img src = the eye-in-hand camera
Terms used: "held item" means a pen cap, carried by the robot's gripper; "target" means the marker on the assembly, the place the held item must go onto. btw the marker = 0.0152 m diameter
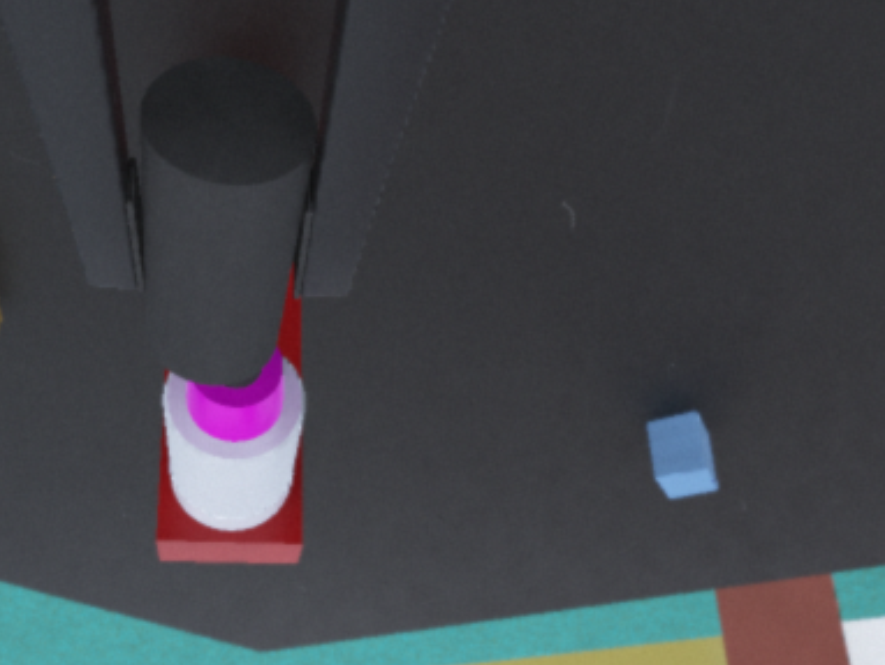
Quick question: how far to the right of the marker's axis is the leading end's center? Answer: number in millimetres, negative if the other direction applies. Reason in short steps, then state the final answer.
Leading end at (212, 331), marker at (237, 341)
Gap along the axis ≈ 1.3 mm
Pushed straight on, it lands at (212, 336)
Its miss has a component of 25.0 px left
Scale that way ≈ 7.27 px/mm
Offset = 25.0 / 7.27 = 3.4 mm
=> -3.4
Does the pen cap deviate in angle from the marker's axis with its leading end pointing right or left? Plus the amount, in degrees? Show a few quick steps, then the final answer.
Leading end at (212, 331)
30 mm back along its center line: (226, 157)
If it were straight, that would be at (211, 176)
The difference has a component of 14.9 px right
At about 9.54 px/mm, that's 14.9 / 9.54 = 1.6 mm
Its rear end leans asin(1.6 / 30) = 3° that way, so its leading end points left
=> Left, 3°
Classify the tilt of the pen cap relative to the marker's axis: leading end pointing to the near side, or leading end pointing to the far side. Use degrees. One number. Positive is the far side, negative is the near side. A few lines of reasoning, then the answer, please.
Leading end at (212, 331)
30 mm back along its center line: (226, 157)
If it were straight, that would be at (211, 176)
The difference has a component of 21.4 px to the far side
At about 7.7 px/mm, that's 21.4 / 7.7 = 2.8 mm
Its rear end leans asin(2.8 / 30) = 5° that way, so its leading end points to the near side
=> -5
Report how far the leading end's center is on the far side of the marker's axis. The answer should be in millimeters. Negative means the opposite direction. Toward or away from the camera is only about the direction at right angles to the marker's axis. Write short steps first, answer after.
Leading end at (212, 331), marker at (237, 341)
Gap along the axis ≈ 1.3 mm
Pushed straight on, it lands at (212, 336)
Its miss has a component of 3.5 px to the far side
Scale that way ≈ 6.33 px/mm
Offset = 3.5 / 6.33 = 0.6 mm
=> 0.6
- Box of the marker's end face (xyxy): [220, 326, 253, 355]
